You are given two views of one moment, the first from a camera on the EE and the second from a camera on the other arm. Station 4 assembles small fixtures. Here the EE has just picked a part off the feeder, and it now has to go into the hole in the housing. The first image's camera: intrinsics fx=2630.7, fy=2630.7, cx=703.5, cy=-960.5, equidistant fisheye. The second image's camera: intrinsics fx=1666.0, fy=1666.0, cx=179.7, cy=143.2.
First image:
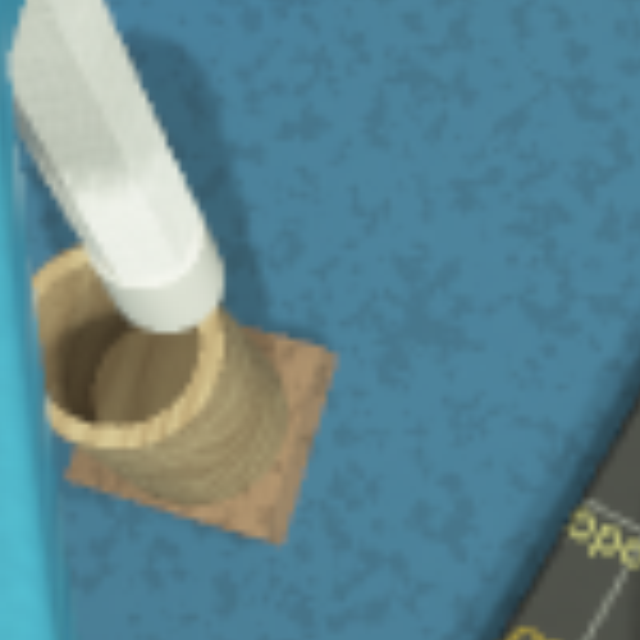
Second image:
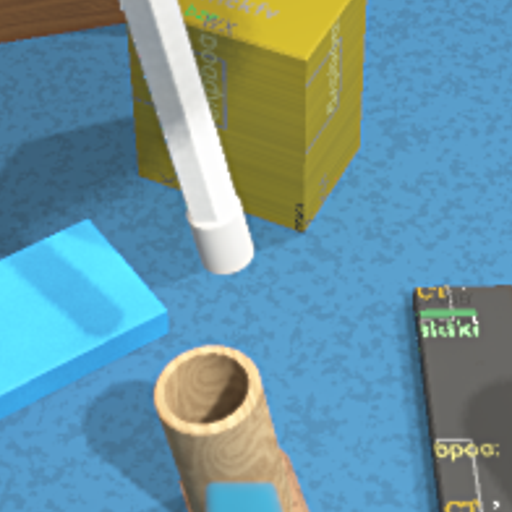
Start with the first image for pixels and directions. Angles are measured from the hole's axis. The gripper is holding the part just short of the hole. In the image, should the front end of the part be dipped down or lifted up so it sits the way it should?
up
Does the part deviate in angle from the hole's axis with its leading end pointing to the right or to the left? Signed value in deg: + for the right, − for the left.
0
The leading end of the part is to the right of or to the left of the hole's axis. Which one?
Right
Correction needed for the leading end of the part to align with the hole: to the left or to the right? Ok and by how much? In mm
Left, 10.9 mm
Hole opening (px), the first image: (113, 342)
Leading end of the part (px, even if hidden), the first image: (169, 282)
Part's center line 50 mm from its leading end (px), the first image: (43, 38)
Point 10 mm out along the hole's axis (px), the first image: (90, 321)
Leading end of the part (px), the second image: (228, 259)
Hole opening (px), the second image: (206, 388)
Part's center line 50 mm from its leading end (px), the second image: (159, 35)
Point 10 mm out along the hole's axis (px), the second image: (196, 356)
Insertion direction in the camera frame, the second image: [0.19, 0.69, 0.70]
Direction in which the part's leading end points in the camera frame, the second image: [0.24, 0.76, 0.61]
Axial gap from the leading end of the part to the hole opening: 30.1 mm
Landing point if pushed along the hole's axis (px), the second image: (256, 360)
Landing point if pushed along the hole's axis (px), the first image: (229, 349)
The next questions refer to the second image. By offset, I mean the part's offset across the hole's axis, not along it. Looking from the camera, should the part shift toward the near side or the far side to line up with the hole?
Near side
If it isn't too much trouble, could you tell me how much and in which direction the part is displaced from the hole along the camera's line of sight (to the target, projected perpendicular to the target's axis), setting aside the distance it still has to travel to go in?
3.0 mm away from the camera
